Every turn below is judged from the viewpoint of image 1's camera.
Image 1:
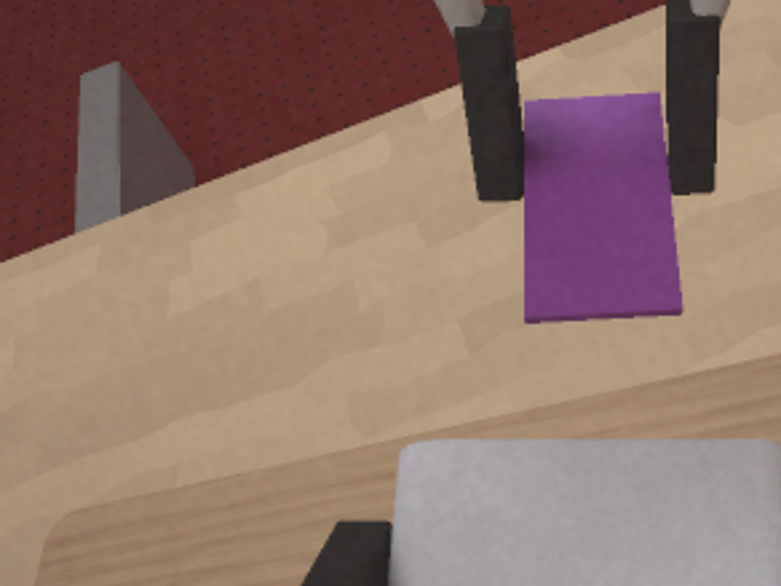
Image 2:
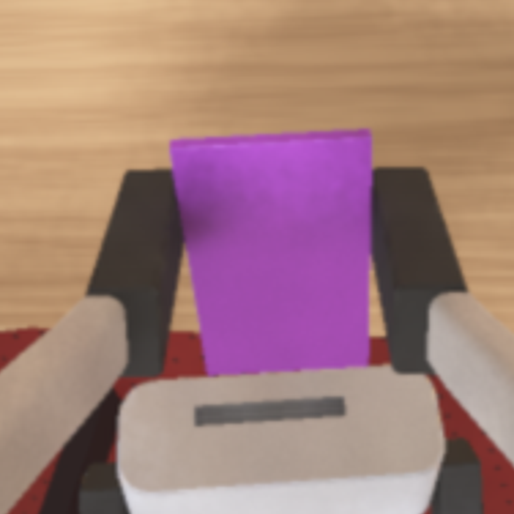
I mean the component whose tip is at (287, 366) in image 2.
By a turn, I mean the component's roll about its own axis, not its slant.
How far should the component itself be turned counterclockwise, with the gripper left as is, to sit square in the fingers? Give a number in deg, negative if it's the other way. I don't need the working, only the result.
1
